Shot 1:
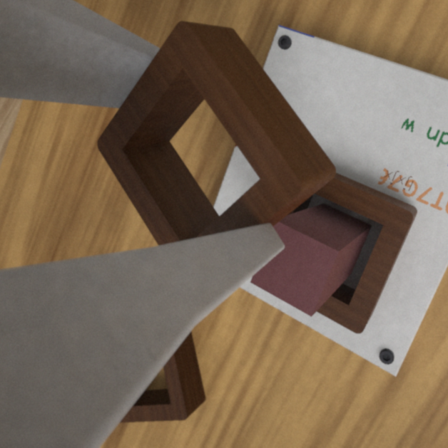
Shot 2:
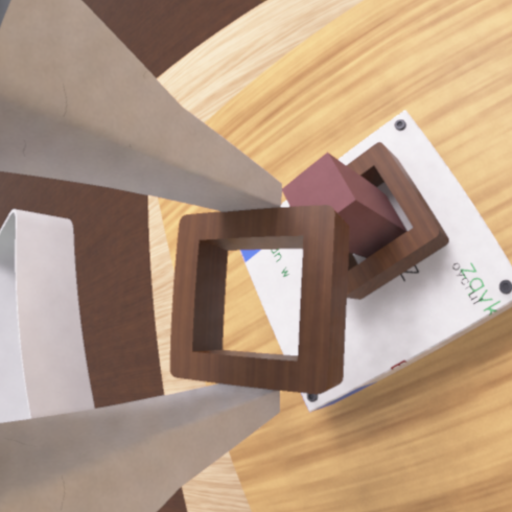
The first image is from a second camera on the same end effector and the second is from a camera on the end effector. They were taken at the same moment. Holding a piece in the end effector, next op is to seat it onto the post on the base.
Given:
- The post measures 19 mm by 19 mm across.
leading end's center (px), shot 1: (228, 152)
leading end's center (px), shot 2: (270, 301)
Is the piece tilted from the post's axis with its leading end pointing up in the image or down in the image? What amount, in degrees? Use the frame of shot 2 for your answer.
down, 5.3°
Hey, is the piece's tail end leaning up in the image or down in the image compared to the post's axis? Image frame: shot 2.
up
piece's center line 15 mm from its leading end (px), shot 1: (186, 162)
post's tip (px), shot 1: (292, 267)
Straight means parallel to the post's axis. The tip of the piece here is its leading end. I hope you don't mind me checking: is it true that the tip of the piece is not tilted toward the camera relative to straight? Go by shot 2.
Yes
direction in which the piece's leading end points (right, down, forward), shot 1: [0.52, -0.19, 0.83]
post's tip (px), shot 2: (316, 193)
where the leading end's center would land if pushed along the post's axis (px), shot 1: (246, 152)
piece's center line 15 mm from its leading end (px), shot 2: (245, 296)
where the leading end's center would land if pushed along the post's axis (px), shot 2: (290, 302)
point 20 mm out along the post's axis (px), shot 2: (275, 173)
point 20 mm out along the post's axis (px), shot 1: (261, 288)
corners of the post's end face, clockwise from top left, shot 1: (274, 219), (338, 251), (311, 316), (250, 282)
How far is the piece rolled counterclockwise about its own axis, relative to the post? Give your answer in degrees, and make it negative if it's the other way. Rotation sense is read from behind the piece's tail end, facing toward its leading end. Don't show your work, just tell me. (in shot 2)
-30.9
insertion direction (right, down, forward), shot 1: [0.37, -0.03, 0.93]
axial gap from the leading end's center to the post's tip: 9.8 mm
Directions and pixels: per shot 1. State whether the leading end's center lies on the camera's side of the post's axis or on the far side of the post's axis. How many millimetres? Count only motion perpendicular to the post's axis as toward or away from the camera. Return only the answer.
far side, 4.7 mm
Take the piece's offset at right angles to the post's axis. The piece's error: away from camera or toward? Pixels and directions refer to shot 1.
Away from the camera.
